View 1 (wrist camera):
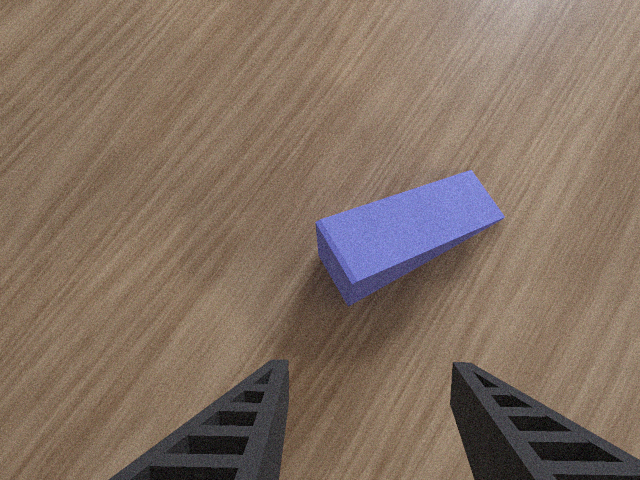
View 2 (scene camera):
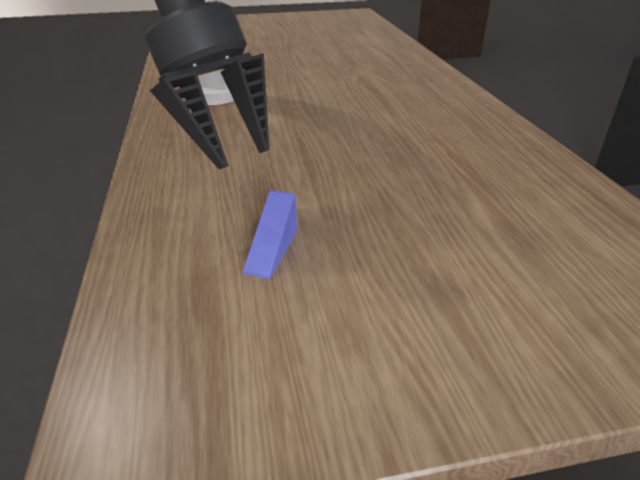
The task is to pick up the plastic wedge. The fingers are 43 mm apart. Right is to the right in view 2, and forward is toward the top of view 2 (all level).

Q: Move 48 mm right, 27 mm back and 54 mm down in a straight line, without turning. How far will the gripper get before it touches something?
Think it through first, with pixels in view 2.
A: Path of the gripper's tip: (244, 159) to (296, 222)
Height above the table: 64 mm to 10 mm
After 50 mm, a finger hits the plastic wedge at (264, 209).
Answer: About 50 mm
